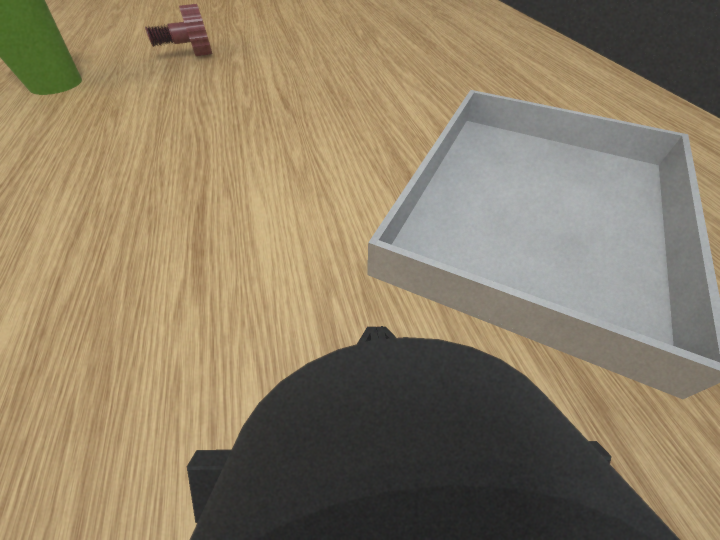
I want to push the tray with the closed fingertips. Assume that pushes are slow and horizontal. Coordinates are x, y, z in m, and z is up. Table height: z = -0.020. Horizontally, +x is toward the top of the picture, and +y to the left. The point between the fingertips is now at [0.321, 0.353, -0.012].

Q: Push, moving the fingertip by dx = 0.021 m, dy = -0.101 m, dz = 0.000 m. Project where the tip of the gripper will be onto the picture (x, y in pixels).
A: [566, 298]

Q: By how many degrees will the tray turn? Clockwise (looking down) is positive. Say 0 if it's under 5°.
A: -16

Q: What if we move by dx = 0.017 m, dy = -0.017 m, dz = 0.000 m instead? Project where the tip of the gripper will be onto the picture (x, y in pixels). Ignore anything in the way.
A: [407, 305]

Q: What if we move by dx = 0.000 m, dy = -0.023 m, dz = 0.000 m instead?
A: [424, 334]

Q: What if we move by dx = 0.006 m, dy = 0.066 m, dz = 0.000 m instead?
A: [244, 323]

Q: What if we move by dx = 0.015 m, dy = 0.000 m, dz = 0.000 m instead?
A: [375, 309]
